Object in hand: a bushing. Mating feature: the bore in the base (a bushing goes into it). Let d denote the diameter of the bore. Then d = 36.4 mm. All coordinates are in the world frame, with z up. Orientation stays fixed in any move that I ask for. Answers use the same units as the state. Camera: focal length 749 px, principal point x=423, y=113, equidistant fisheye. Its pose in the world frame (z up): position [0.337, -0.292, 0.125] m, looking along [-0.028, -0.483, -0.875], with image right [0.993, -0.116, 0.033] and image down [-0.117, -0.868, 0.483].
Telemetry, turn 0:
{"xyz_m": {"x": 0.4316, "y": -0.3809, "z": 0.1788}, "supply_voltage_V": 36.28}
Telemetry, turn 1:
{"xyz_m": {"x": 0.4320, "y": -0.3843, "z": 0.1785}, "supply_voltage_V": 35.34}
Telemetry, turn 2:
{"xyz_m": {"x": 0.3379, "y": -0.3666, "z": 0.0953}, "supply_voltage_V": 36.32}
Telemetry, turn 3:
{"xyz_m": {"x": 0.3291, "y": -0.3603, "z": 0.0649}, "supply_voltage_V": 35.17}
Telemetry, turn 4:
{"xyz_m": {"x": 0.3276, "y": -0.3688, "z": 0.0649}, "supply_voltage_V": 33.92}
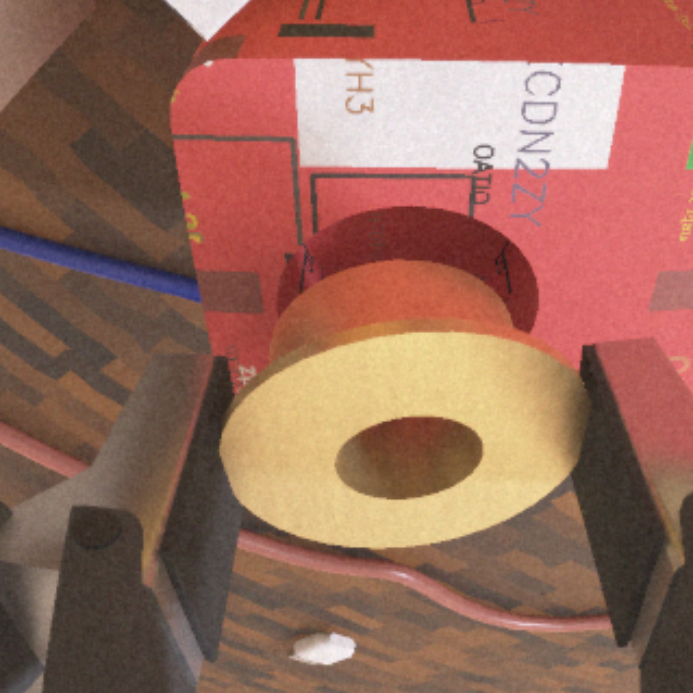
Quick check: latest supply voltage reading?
33.92 V

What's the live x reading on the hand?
0.3276

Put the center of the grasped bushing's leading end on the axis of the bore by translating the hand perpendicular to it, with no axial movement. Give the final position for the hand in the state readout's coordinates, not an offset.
{"x": 0.3301, "y": -0.3664, "z": 0.0649}

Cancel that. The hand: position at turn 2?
{"x": 0.3379, "y": -0.3666, "z": 0.0953}
